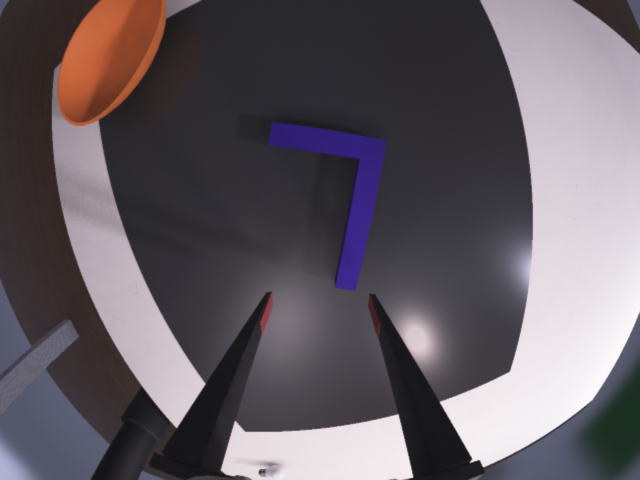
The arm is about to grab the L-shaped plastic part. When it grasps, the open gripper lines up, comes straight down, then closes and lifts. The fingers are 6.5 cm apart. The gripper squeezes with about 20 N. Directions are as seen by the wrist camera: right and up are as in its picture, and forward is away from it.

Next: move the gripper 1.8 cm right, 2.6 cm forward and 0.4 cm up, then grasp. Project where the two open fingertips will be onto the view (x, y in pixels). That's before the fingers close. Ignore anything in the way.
(302, 285) and (385, 286)

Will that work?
Yes.

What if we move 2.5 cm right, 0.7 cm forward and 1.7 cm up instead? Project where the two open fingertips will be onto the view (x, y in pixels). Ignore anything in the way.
(309, 271) and (400, 272)
